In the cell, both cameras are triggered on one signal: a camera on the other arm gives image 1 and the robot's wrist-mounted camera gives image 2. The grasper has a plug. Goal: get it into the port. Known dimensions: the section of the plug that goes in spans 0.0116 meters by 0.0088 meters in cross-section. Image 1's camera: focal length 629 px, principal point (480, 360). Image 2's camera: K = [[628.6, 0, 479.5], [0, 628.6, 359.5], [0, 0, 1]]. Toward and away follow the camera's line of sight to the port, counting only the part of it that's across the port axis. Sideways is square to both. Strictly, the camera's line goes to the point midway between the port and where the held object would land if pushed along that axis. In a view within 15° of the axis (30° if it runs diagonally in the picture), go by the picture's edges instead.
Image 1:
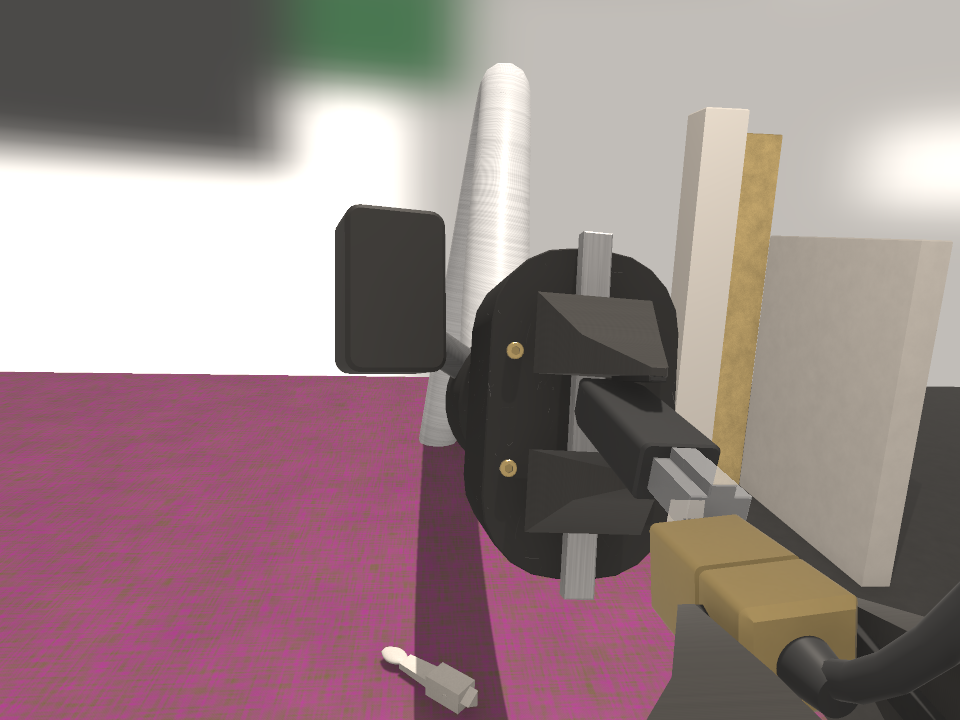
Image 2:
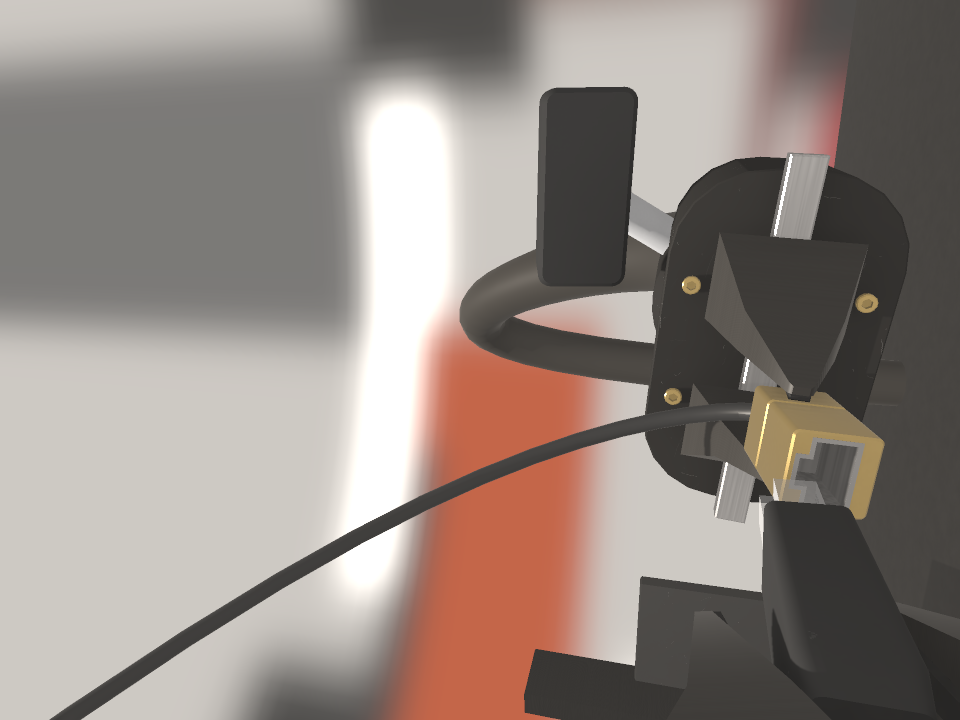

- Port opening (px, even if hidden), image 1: (694, 561)
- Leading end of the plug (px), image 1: (717, 514)
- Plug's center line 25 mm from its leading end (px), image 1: (655, 451)
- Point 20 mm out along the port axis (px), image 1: (647, 516)
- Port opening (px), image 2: (830, 475)
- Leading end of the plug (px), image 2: (793, 510)
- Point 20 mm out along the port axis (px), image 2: (880, 533)
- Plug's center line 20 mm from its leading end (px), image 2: (809, 568)
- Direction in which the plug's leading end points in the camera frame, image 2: [0.34, -0.20, 0.92]
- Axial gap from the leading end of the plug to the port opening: 4 mm
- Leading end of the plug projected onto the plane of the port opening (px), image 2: (787, 501)
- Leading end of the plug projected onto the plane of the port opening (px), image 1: (728, 521)
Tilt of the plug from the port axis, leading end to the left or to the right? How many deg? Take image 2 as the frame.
7° right
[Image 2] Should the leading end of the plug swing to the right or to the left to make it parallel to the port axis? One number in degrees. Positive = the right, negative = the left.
-7
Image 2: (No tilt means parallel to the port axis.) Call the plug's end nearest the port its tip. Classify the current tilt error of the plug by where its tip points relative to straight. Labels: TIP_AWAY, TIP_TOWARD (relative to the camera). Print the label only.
TIP_AWAY
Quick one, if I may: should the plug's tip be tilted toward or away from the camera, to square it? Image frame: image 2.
Toward
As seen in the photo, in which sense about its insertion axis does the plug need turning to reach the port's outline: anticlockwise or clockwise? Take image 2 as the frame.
clockwise
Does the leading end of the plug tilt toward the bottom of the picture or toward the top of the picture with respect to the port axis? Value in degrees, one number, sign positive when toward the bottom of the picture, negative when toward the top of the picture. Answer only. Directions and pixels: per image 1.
6
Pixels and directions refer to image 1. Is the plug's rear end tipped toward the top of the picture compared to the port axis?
Yes
